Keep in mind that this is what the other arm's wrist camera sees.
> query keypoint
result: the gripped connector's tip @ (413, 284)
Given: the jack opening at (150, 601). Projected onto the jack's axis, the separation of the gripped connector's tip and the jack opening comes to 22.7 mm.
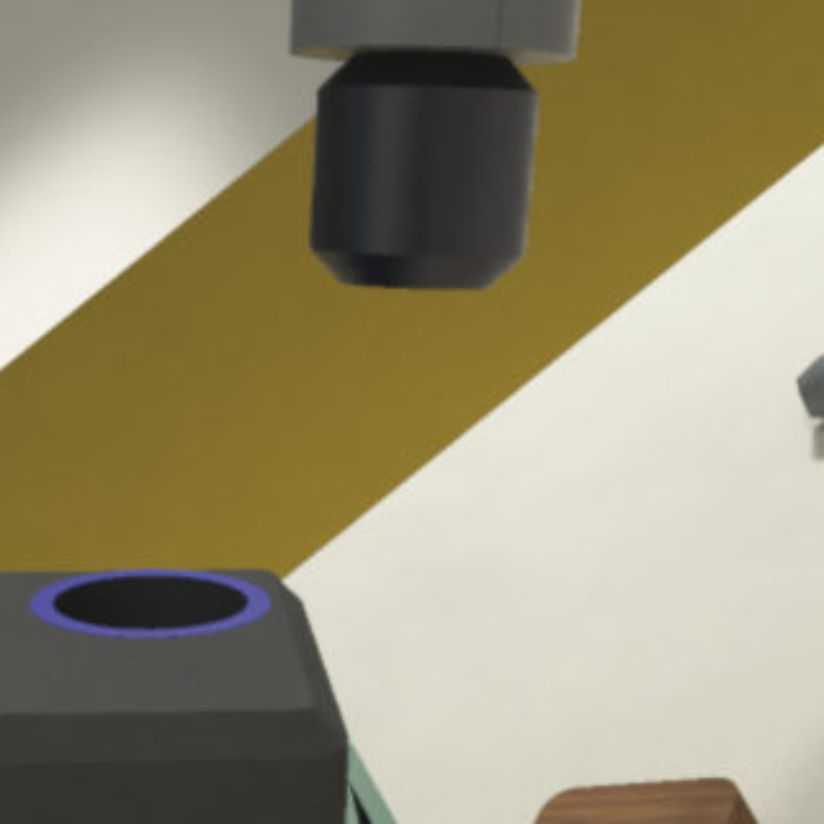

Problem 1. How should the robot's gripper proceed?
Swing the gripped connector's tail end 3 degrees nearer to the camera, pivoting on its tip. Move the gripped connector 17.8 mm to the left and 2.5 mm further from the camera. Then push it straight in.
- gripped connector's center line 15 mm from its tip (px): (431, 39)
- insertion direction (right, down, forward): [0.01, 0.93, 0.37]
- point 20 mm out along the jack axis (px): (147, 321)
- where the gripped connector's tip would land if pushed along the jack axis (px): (397, 614)
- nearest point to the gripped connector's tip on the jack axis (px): (147, 281)
